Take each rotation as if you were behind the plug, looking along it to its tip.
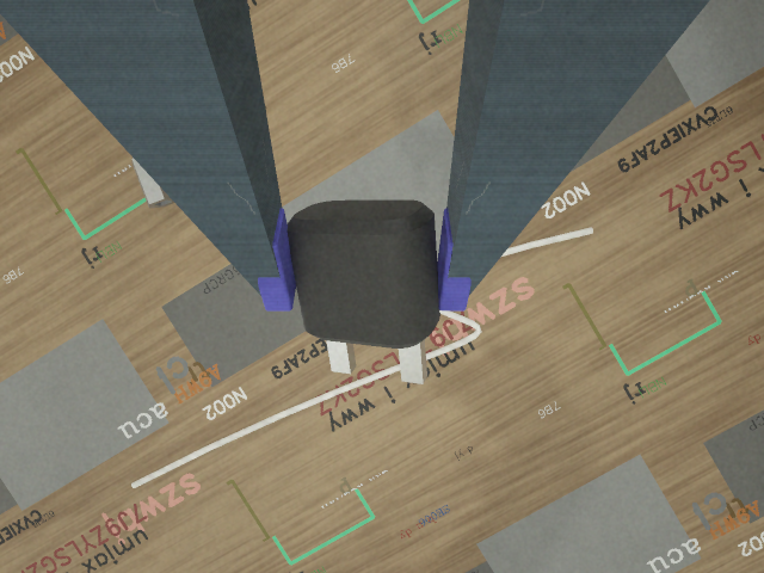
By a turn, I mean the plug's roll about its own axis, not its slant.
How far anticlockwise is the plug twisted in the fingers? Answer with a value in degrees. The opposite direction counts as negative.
-21

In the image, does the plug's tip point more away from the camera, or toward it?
Away
